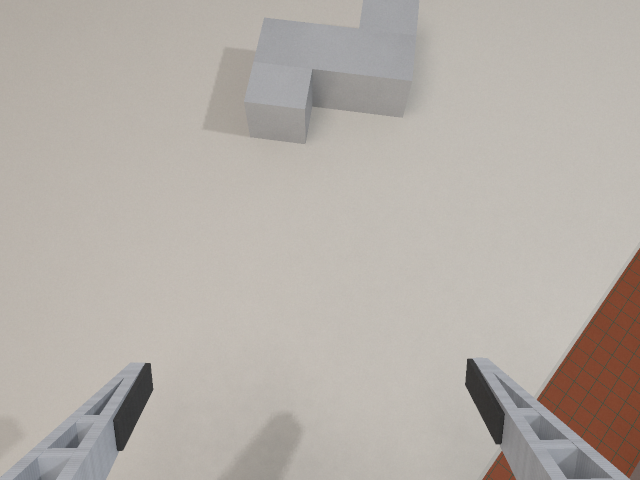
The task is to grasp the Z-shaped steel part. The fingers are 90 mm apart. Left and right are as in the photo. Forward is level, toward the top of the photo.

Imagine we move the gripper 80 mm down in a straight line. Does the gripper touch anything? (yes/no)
yes
